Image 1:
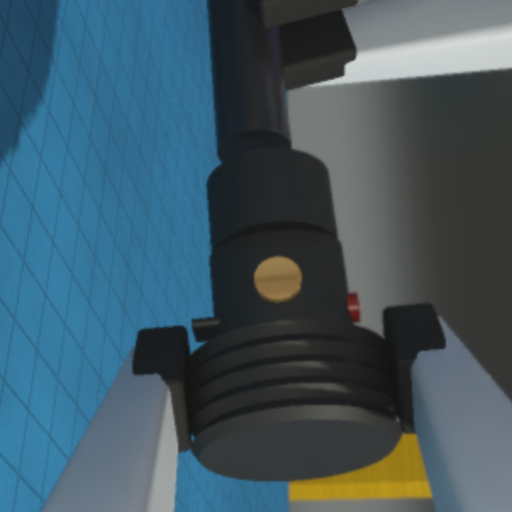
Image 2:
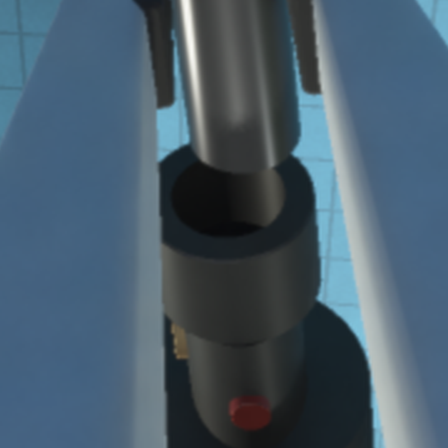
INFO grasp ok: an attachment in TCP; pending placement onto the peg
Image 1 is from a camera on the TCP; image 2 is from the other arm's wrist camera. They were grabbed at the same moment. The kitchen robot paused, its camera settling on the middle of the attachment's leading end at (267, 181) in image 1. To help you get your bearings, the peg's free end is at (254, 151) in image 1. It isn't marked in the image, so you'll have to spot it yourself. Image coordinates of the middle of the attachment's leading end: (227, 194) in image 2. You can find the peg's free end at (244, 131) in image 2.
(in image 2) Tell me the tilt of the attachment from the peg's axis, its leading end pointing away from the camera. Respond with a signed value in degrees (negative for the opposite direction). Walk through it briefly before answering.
Leading end at (227, 194)
30 mm back along its center line: (247, 365)
If it were straight, that would be at (249, 362)
The difference has a component of 2.8 px nearer to the camera
At about 6.66 px/mm, that's 2.8 / 6.66 = 0.4 mm
Its rear end leans asin(0.4 / 30) = 1° that way, so its leading end points further from the camera
Answer: 1

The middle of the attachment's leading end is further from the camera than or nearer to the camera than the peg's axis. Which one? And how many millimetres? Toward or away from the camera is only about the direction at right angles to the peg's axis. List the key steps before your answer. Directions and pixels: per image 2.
Image 2: leading end at (227, 194), peg at (244, 131)
Image 1: leading end at (267, 181), peg at (254, 151)
Let g be the gap along the axis, d the offset away from image 2's camera, and s the offset to the right in image 2
s ≈ -2.9 mm
In image 2 it looks 7.0 mm out along the axis: 0.72 g - 0.7 d - 0.01 s = 7.0
In image 1 it looks 1.7 mm across the axis (right is positive): -1.0 d = 1.7
Solving: g = 8.0 mm, d = -1.7 mm
Answer: 1.7 mm nearer

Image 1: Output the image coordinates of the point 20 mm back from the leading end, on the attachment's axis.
(279, 288)

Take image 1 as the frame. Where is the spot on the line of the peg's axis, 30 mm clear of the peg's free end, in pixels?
(268, 309)

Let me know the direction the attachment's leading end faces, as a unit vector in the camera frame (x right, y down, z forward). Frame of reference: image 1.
[-0.05, -0.86, 0.51]

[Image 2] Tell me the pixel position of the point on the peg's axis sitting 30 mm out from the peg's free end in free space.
(265, 306)

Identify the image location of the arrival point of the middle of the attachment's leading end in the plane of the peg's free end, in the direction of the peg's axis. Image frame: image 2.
(221, 144)

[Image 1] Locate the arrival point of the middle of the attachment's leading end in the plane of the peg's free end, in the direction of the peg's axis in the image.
(263, 141)

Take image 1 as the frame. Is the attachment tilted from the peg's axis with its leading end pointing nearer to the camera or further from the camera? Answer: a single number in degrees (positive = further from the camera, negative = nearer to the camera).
1

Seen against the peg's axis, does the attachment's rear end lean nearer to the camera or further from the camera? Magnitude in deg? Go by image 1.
1° nearer
